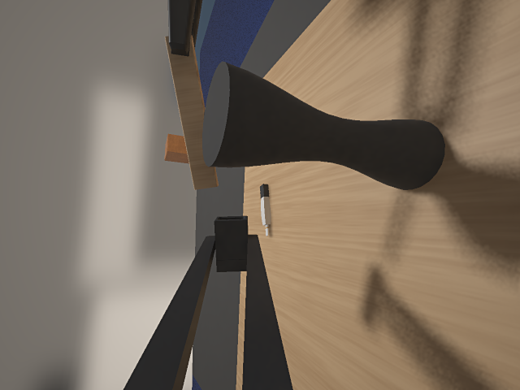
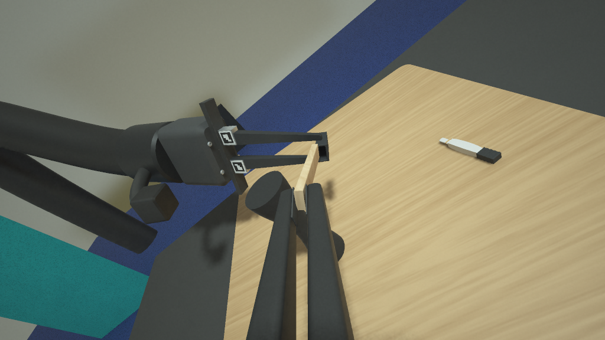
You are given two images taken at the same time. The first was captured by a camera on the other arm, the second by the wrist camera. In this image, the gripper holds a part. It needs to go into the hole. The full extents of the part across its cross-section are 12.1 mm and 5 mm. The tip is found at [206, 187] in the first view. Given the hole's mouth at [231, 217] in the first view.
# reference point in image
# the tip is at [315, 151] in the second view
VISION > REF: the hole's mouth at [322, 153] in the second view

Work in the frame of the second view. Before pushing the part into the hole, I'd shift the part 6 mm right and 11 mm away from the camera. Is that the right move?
No. Swing the part's rear end 5° right and 6° away from the camera, pivoting on its tip. Then make that move, and slide it straight in.
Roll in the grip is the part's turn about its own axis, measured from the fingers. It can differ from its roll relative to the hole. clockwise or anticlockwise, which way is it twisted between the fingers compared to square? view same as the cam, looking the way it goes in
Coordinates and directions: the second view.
clockwise
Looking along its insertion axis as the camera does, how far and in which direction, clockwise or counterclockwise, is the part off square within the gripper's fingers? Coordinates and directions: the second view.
It's 9° clockwise off square in the fingers.
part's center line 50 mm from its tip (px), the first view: [188, 86]
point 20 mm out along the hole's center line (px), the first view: [229, 181]
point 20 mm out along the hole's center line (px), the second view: [322, 164]
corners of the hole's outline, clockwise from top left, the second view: [317, 147], [325, 146], [327, 159], [319, 160]
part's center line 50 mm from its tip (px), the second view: [306, 180]
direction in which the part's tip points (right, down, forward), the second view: [0.17, -0.46, 0.87]
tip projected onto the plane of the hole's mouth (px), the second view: [316, 142]
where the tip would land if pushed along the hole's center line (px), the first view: [208, 220]
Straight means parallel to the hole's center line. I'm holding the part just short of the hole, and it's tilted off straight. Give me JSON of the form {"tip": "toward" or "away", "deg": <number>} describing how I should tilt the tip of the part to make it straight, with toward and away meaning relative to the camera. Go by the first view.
{"tip": "toward", "deg": 3}
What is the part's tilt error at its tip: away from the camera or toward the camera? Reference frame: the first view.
The tip is off by 3° away from the camera.
